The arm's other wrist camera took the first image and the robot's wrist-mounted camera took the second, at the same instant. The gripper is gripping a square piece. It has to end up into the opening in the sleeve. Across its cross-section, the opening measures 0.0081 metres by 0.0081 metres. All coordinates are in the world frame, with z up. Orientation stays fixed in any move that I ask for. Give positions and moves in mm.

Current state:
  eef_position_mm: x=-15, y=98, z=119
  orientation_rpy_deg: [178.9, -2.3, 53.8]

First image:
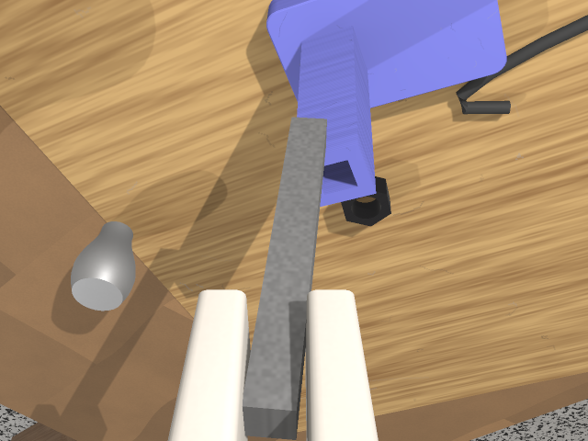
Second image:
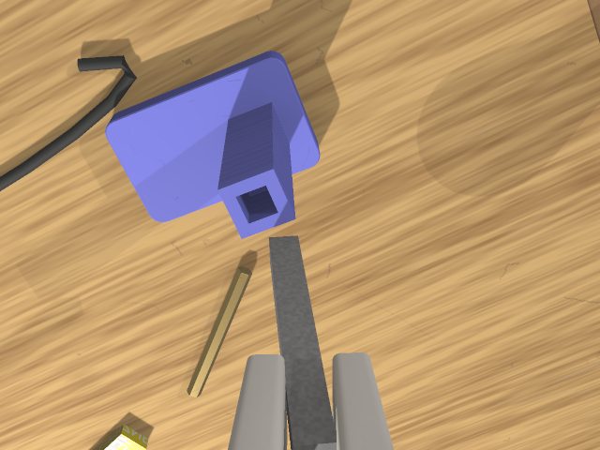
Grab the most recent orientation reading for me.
[178.9, -2.3, 53.8]

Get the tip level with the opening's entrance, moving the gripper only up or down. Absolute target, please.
x=-15, y=98, z=119
